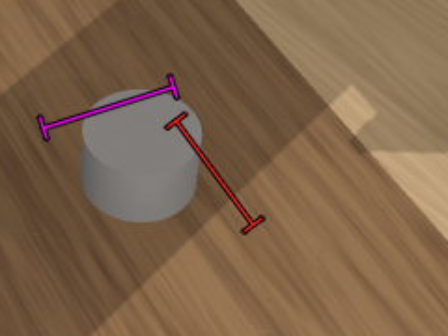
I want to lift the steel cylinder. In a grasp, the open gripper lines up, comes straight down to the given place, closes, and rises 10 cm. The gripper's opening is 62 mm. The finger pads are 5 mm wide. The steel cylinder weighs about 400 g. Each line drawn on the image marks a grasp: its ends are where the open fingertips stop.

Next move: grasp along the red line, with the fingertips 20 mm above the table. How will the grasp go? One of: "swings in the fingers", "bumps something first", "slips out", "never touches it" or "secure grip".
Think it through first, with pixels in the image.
Open fingertips: [176, 120] and [253, 224]
Way in: a finger hits the steel cylinder at [170, 108].
Answer: bumps something first
